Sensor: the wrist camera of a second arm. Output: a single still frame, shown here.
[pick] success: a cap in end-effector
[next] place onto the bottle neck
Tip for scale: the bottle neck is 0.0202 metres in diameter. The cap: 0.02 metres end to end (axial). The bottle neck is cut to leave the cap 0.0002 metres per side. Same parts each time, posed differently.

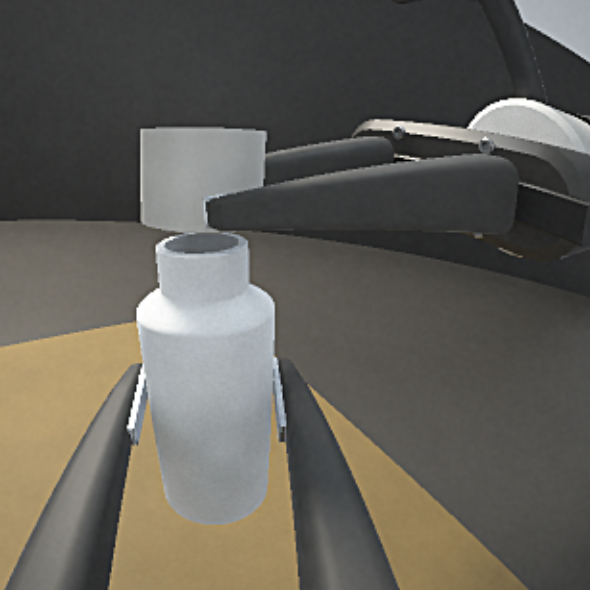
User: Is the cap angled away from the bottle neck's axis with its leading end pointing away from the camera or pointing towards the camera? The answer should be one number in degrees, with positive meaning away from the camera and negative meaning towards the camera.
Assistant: -1
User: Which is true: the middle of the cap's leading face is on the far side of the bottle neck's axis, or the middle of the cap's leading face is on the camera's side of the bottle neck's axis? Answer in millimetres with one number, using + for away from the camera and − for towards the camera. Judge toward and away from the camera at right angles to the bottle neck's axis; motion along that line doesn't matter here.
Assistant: -0.1
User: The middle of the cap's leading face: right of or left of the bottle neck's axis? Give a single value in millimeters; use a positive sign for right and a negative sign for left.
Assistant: 0.1
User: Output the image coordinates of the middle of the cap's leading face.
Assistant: [201, 220]
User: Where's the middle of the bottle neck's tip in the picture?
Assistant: [201, 242]
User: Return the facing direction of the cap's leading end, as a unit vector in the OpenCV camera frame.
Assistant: [-0.03, 0.86, 0.51]

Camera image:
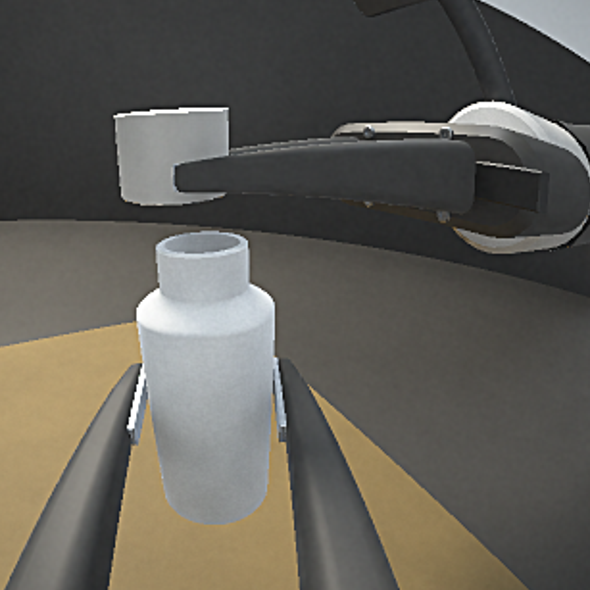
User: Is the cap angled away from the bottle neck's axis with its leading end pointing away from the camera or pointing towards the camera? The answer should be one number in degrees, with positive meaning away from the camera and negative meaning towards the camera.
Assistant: 4
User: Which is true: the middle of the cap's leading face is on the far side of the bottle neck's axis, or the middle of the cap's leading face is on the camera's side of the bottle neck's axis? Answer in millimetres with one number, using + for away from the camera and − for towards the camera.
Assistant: 12.9
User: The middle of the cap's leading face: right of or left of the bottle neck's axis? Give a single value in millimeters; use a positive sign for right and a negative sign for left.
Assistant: -5.3
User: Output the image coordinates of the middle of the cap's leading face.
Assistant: [175, 192]
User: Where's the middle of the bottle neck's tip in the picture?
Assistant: [201, 242]
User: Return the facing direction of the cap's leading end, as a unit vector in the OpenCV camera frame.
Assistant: [0.02, 0.81, 0.59]

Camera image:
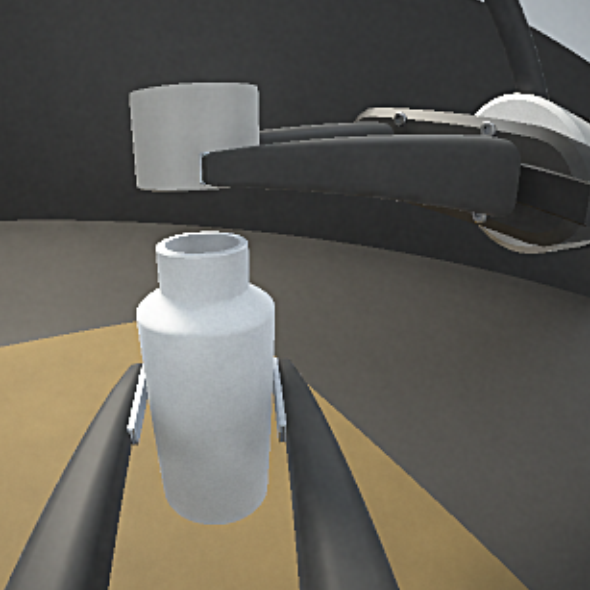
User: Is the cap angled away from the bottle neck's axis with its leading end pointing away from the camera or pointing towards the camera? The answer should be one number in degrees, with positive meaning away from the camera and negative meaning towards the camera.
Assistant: 0
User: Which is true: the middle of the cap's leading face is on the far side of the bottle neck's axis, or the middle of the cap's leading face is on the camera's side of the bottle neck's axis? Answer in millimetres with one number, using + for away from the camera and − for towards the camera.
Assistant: 0.0
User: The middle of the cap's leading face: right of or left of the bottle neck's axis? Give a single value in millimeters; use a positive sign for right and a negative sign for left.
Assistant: 0.0
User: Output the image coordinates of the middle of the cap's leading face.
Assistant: [198, 181]
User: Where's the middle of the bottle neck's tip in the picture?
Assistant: [201, 242]
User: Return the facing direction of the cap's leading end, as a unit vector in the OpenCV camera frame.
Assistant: [0.04, 0.84, 0.53]

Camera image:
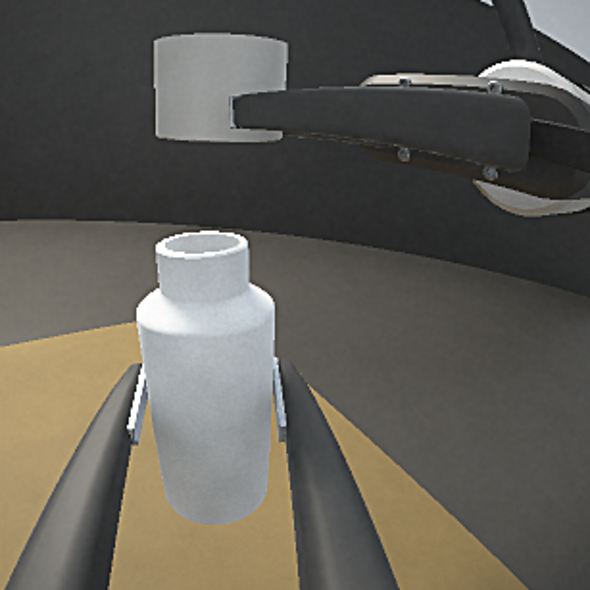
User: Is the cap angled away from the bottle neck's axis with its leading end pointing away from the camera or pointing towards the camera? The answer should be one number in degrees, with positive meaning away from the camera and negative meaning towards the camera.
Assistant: 5
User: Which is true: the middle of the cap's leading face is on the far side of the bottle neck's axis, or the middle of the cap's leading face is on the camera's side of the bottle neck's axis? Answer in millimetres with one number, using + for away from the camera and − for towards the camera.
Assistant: -0.1
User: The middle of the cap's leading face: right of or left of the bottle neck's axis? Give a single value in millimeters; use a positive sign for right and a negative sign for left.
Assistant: 4.7
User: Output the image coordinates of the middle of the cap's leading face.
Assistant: [219, 134]
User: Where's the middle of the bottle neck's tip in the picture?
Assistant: [201, 242]
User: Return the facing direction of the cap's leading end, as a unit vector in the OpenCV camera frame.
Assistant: [-0.02, 0.80, 0.60]

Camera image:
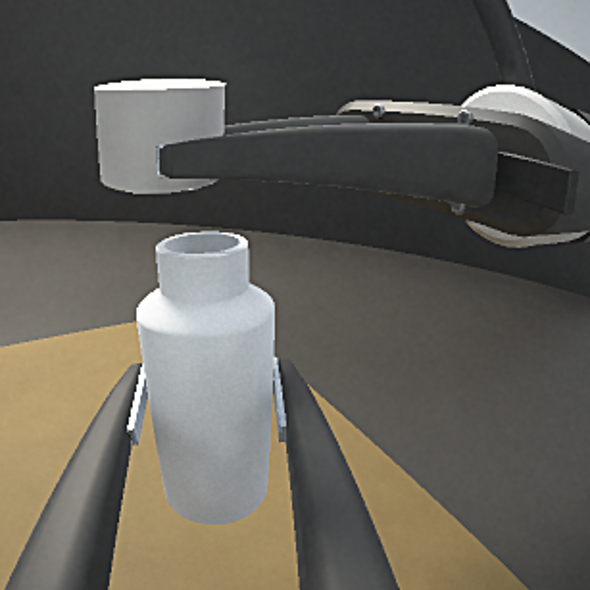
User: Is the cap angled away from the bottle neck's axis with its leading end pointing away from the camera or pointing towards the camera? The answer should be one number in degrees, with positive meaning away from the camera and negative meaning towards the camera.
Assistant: 11
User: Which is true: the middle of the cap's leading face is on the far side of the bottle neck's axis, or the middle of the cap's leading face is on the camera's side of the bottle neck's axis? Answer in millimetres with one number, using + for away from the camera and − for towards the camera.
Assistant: 2.1
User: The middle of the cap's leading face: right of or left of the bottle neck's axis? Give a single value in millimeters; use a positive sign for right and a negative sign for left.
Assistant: -7.7
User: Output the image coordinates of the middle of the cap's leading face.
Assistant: [161, 174]
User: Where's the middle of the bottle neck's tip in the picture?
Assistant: [201, 242]
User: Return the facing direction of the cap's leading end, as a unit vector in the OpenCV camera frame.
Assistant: [-0.03, 0.74, 0.68]
